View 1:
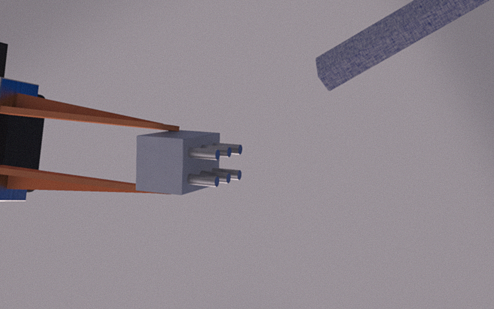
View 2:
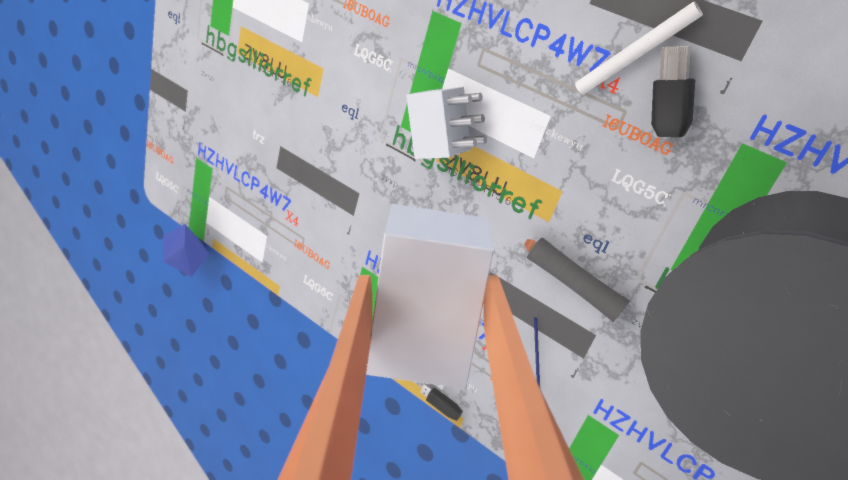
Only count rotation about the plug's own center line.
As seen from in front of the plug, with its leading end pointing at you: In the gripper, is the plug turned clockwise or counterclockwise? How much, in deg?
8° counterclockwise
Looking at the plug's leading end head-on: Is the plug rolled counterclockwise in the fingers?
yes
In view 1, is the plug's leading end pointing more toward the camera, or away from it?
toward
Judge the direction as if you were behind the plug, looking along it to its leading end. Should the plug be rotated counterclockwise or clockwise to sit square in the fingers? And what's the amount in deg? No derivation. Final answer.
8° counterclockwise
